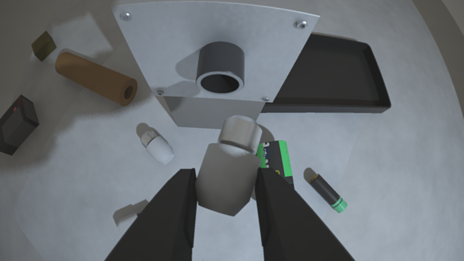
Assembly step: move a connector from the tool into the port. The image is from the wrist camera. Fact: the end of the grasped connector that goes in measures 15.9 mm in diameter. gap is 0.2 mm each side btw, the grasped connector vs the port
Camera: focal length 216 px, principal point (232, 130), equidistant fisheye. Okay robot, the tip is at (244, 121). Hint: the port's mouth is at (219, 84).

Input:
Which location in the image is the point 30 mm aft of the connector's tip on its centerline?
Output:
(221, 193)
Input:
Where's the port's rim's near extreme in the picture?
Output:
(219, 73)
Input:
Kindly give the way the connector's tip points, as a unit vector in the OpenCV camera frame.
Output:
[0.30, -0.90, 0.32]
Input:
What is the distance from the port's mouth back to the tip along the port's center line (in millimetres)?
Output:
15 mm
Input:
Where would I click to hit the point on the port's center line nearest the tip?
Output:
(217, 117)
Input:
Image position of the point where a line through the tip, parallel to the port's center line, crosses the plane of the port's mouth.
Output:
(245, 89)
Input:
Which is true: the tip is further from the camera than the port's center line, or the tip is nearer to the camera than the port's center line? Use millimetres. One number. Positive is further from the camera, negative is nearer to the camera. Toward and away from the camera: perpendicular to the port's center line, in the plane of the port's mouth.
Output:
3
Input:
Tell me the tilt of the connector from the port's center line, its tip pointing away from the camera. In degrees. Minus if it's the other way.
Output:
1
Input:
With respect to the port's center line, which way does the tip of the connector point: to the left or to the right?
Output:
right
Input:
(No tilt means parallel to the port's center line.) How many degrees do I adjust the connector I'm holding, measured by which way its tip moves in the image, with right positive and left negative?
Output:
-15°
